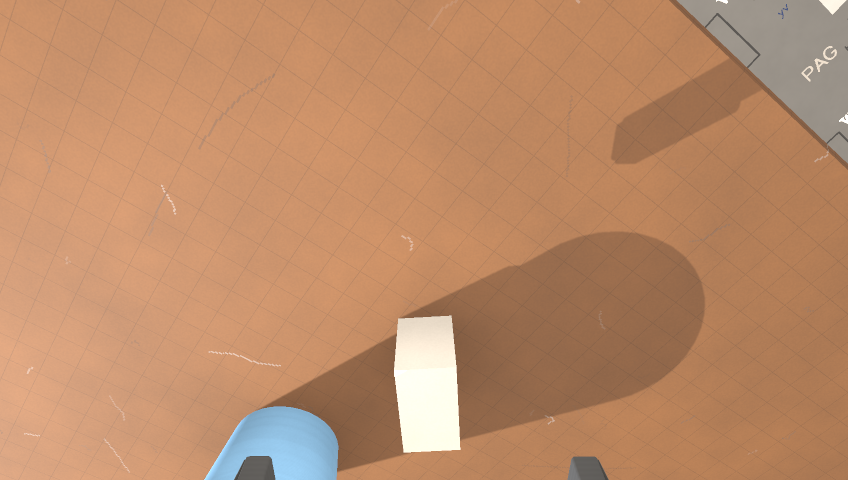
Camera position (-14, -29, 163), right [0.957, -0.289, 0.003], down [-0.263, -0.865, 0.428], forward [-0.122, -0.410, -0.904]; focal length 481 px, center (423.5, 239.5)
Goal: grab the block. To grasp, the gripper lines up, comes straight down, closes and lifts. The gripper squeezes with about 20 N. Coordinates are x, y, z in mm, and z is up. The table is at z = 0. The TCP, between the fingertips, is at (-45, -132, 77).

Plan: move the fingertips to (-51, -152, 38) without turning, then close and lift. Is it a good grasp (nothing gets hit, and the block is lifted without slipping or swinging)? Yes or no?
No
